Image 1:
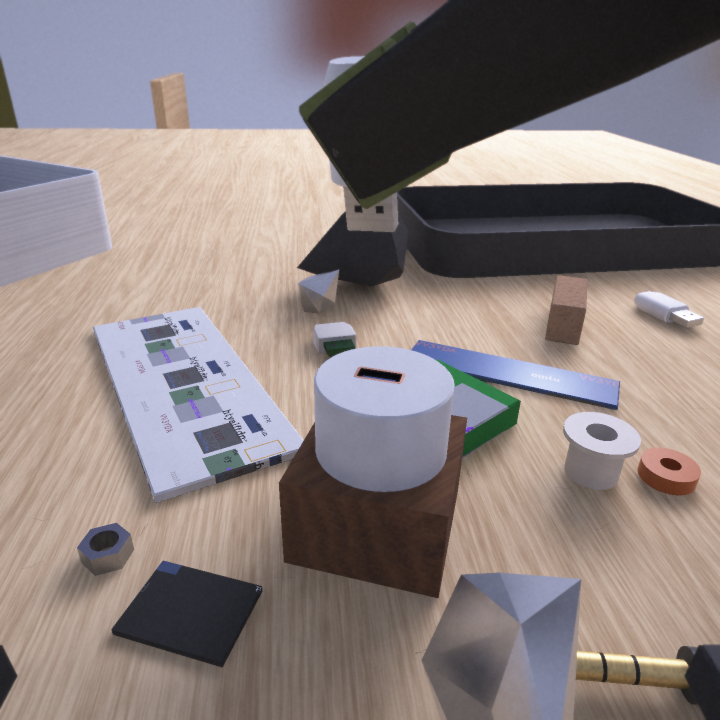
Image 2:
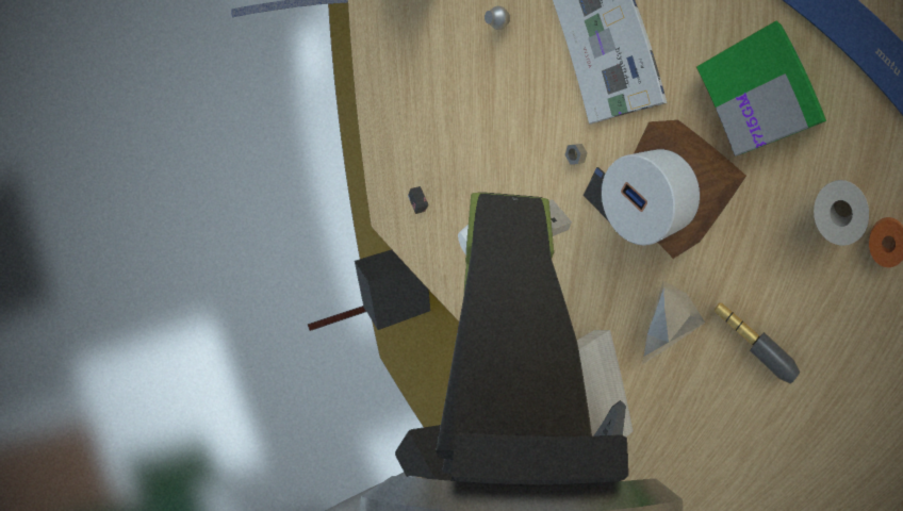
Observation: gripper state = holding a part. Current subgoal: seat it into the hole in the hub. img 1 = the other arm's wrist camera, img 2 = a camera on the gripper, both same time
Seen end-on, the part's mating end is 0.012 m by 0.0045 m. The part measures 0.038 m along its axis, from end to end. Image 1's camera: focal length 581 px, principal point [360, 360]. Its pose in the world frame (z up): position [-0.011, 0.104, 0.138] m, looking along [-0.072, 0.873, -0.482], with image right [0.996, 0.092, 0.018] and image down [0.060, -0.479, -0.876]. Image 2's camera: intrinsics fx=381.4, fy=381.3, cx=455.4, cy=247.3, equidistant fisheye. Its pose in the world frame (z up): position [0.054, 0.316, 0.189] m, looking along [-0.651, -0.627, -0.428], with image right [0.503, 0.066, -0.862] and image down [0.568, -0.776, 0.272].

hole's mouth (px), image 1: [379, 375]
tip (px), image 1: [372, 227]
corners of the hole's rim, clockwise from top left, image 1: [360, 368], [402, 374], [399, 382], [356, 376]
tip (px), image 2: [561, 214]
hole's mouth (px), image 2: [634, 196]
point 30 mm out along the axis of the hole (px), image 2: [588, 211]
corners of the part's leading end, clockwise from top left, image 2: [552, 198], [572, 221], [569, 230], [550, 207]
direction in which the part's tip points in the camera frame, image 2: [0.90, -0.34, 0.27]
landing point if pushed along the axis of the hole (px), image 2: [628, 193]
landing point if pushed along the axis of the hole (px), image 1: [368, 374]

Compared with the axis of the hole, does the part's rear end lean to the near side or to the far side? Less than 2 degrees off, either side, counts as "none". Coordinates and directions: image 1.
near side

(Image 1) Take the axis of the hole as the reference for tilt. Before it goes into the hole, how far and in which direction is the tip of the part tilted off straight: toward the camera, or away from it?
8° away from the camera

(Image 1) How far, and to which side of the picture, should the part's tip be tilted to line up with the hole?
5° to the left

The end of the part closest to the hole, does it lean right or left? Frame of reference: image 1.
It leans right.

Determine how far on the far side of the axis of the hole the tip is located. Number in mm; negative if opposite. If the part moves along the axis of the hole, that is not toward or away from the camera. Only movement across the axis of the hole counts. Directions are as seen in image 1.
0.2

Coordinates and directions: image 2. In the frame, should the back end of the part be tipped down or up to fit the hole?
up

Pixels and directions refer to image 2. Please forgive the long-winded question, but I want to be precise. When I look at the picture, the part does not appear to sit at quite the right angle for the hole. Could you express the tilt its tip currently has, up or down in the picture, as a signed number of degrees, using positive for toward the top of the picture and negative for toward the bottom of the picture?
+3°

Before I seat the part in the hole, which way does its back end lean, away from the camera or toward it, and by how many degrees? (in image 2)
Away from the camera, by 10 degrees.
